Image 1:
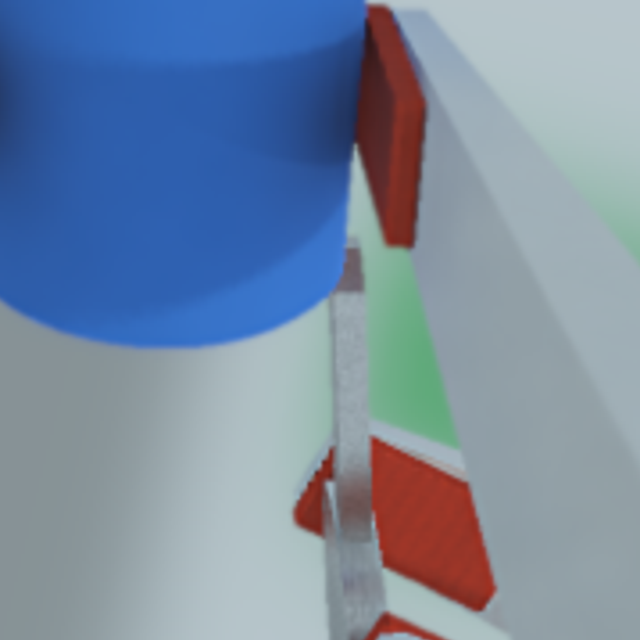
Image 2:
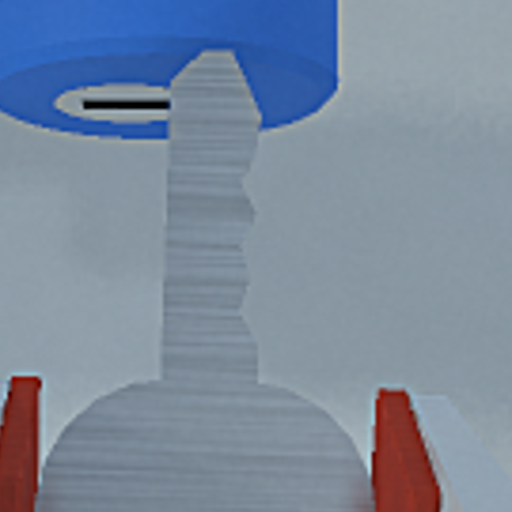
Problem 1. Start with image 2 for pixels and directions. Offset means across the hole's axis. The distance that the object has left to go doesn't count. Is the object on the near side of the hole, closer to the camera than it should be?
Yes

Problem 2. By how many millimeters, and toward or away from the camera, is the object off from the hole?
18.7 mm toward the camera.

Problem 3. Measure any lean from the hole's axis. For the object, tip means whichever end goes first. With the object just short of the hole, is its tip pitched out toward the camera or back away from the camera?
Back away from the camera

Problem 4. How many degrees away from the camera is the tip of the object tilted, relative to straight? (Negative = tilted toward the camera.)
6°

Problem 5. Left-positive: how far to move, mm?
7.9 mm

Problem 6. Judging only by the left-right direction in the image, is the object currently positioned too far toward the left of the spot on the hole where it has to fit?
No

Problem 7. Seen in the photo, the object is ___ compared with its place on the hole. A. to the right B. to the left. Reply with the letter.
A
